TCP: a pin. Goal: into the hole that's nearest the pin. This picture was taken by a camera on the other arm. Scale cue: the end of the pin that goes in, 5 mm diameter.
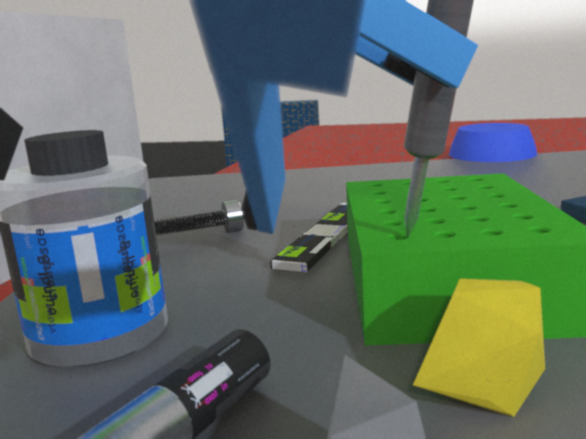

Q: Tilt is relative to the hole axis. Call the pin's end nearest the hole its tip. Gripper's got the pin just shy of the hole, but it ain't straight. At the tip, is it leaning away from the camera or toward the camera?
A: Away
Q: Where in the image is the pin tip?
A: (407, 235)
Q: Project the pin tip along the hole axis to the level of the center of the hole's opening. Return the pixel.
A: (407, 236)
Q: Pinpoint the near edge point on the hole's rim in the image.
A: (398, 239)
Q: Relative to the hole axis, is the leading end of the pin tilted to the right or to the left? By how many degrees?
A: left, 9.6°
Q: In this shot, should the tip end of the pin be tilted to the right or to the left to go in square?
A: It should be tilted to the right.
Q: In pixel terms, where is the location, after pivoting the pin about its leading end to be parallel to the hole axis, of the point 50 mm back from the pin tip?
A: (406, 97)
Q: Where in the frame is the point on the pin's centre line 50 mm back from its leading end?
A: (432, 101)
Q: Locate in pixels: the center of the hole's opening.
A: (398, 236)
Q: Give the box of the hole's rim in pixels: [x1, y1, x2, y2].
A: [389, 233, 407, 239]
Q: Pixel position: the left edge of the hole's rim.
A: (389, 236)
